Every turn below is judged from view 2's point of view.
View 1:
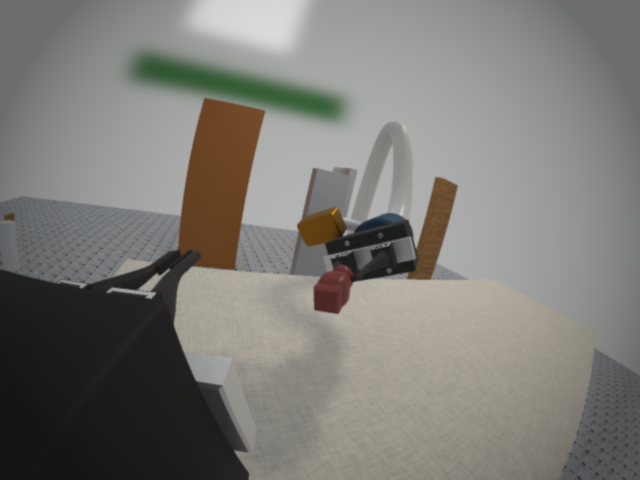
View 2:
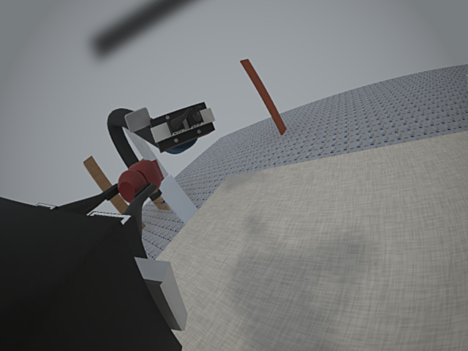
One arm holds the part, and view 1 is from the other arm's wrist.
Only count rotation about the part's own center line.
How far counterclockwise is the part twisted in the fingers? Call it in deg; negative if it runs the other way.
+18
